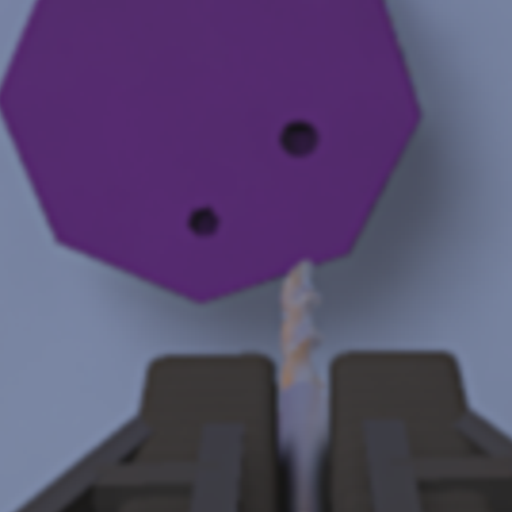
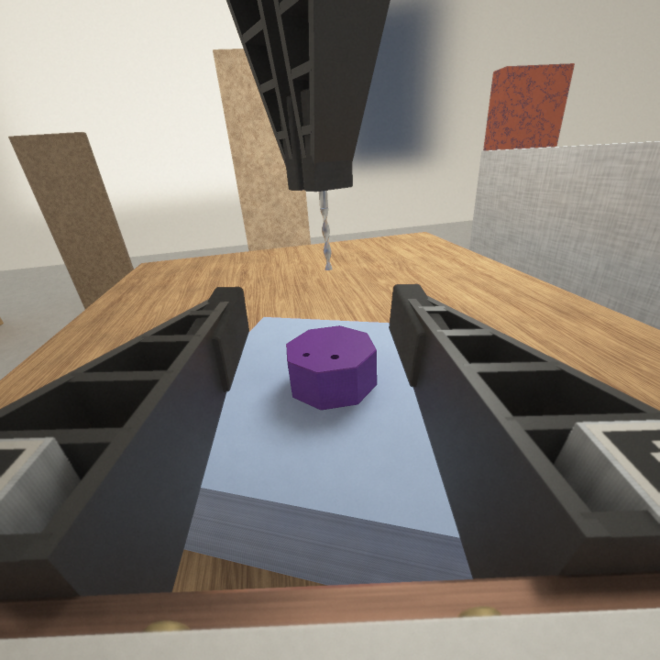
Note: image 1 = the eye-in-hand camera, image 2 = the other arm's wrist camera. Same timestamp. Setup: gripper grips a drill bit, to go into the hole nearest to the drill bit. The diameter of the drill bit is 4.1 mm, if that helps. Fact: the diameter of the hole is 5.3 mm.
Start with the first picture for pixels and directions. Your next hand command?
It's lined up and straight, so push it straight in.

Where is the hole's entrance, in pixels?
(299, 139)

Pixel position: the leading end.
(301, 277)

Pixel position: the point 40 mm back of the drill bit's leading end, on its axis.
(304, 453)

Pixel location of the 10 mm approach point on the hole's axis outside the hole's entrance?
(299, 160)

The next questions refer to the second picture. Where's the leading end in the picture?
(328, 269)

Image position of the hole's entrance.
(334, 356)

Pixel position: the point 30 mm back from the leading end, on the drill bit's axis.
(324, 208)

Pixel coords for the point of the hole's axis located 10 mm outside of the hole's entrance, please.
(333, 342)

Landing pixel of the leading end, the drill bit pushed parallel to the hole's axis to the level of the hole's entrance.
(334, 356)

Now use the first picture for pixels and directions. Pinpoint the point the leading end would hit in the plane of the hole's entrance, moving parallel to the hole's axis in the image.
(299, 139)
